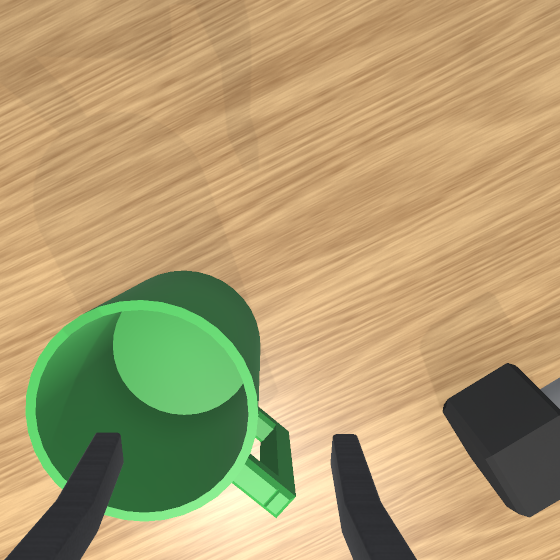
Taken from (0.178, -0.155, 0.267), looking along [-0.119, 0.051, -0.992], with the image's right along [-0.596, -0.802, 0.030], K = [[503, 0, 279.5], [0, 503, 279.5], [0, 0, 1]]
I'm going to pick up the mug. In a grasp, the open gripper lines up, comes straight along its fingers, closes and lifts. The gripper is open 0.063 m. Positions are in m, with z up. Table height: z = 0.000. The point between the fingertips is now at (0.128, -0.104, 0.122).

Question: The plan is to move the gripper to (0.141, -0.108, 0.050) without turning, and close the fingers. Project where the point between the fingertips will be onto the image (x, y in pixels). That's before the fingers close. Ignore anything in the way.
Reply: (230, 347)

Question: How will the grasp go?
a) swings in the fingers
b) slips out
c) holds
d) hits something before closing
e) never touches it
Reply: c
